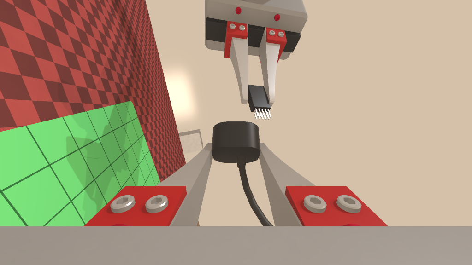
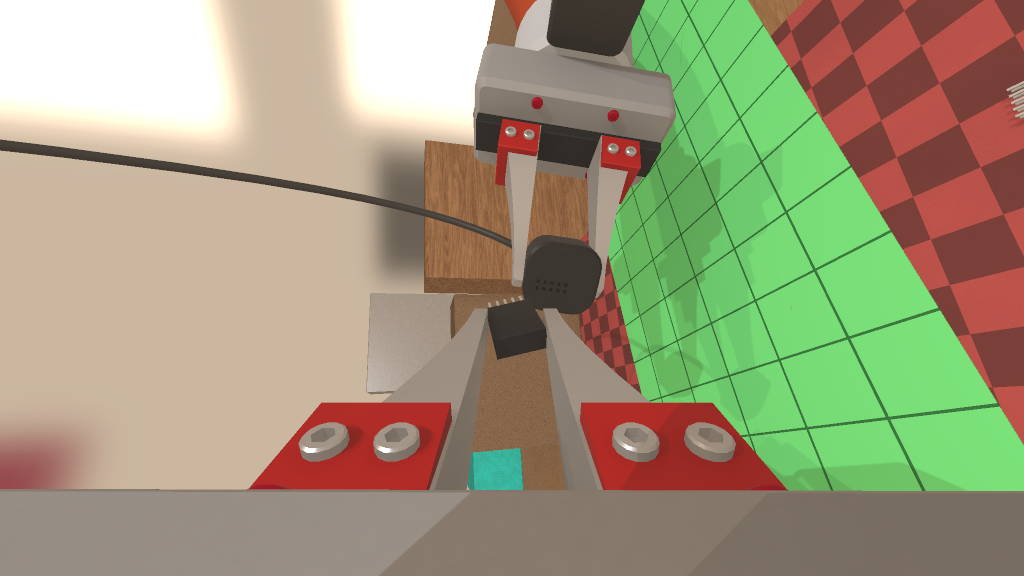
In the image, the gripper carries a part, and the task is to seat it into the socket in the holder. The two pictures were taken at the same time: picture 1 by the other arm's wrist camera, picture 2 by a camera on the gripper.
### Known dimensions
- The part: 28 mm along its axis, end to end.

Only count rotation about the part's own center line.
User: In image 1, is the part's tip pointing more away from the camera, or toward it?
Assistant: toward

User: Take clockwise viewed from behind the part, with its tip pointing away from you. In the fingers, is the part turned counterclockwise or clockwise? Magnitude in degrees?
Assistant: counterclockwise, 10°

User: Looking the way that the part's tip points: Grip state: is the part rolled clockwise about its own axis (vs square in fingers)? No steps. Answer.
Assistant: no
